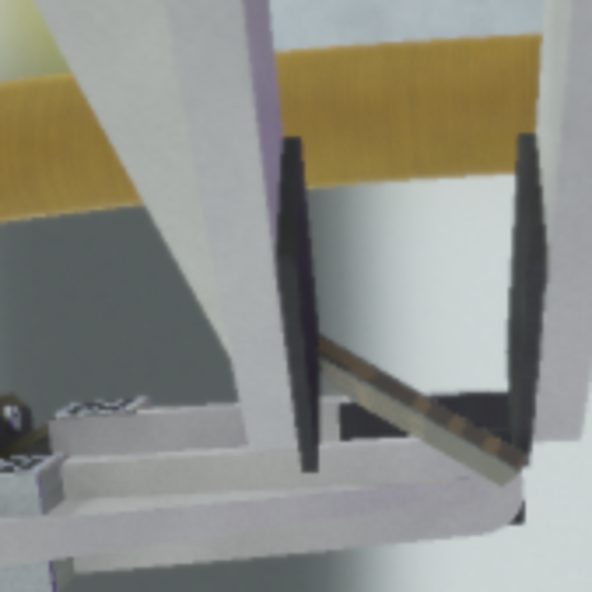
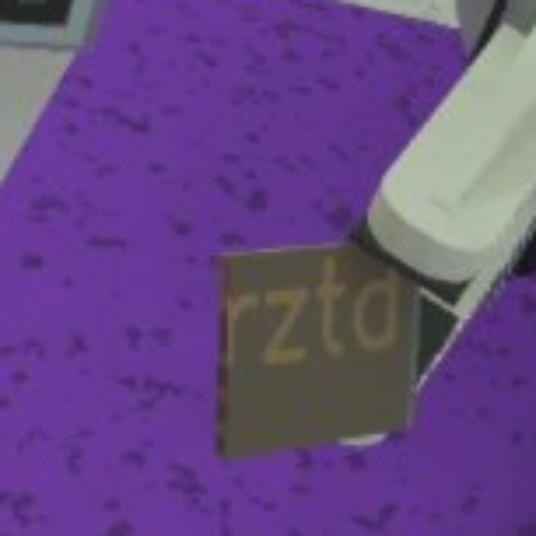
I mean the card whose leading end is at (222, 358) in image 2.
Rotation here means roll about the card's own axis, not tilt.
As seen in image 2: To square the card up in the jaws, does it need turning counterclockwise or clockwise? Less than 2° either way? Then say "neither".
clockwise
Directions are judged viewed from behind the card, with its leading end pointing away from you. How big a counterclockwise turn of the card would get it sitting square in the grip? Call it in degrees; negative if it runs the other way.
31
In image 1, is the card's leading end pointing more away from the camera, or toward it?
away
